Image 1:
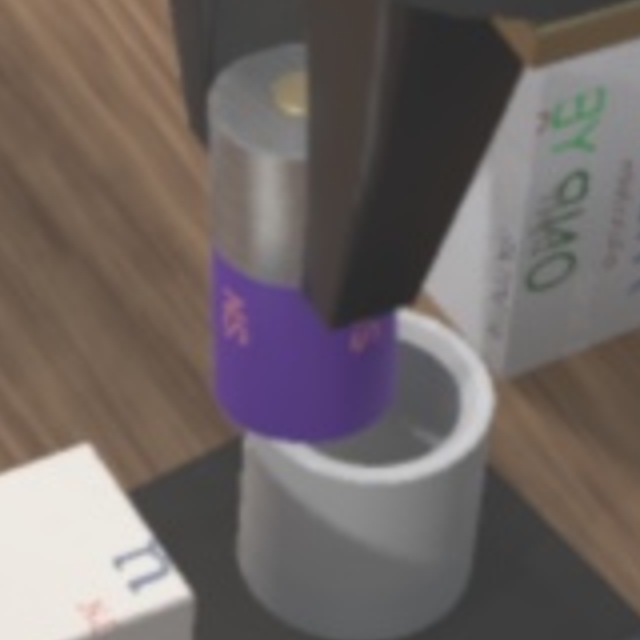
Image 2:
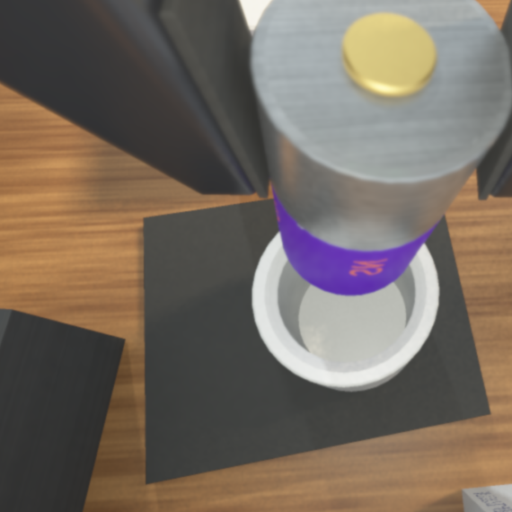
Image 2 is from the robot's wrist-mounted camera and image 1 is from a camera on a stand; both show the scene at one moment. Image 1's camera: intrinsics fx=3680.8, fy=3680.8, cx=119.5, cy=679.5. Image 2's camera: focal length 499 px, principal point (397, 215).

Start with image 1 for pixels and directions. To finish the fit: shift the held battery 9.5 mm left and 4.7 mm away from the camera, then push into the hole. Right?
No. That move goes the wrong way. Tilt the held battery's top 3° right and 6° toward the camera, pivoting on its bottom. Shift the held battery 9.5 mm right and 4.7 mm away from the camera. Then push it straight in.
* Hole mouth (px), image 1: (371, 390)
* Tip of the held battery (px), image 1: (305, 386)
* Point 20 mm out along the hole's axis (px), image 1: (381, 290)
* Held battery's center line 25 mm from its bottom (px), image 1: (305, 247)
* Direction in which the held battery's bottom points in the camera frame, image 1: [0.03, 0.71, 0.70]
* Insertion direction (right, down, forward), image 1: [-0.02, 0.63, 0.77]
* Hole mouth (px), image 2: (346, 288)
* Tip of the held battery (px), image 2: (350, 228)
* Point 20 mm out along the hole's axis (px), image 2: (339, 260)
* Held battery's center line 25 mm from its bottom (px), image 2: (363, 170)
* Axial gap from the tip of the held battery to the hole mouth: 4.5 mm
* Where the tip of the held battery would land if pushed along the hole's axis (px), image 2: (351, 235)
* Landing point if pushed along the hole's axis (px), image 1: (303, 407)
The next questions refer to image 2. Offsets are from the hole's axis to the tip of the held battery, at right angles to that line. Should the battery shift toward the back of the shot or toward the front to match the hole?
Toward the front
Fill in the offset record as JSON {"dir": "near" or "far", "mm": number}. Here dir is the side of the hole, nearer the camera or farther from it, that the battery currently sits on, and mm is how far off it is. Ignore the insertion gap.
{"dir": "far", "mm": 10.2}
